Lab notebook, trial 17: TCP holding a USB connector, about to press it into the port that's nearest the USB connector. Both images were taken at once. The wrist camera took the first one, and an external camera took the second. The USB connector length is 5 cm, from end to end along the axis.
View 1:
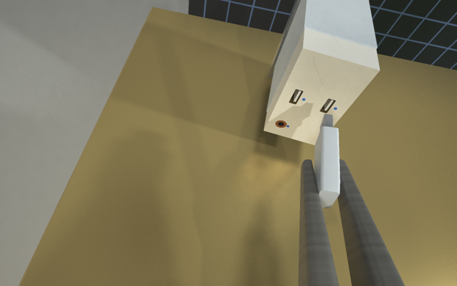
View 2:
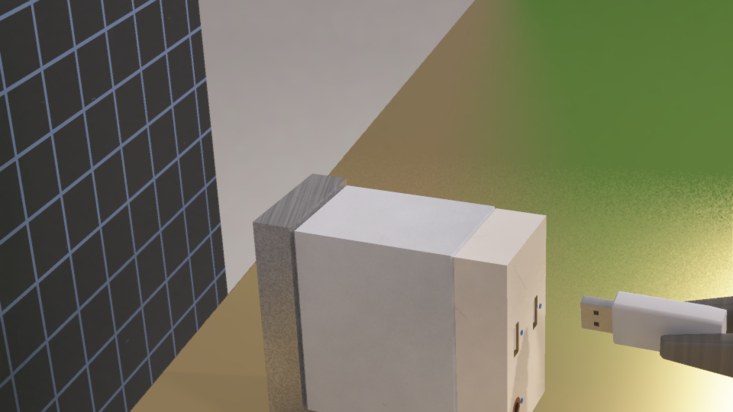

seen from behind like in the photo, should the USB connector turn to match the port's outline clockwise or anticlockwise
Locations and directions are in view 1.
clockwise

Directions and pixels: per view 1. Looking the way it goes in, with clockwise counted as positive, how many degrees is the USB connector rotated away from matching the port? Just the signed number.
-13.0

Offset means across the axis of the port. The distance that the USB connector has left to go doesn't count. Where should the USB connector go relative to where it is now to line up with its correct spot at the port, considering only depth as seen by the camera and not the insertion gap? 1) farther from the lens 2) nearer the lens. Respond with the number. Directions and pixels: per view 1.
1

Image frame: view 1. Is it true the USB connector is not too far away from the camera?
Yes

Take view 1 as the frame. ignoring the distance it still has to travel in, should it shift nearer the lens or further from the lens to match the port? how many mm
further from the lens, 6.8 mm

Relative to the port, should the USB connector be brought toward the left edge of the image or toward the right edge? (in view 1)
It should be brought toward the right edge.

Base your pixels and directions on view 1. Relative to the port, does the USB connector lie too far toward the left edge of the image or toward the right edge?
It lies too far toward the left edge.
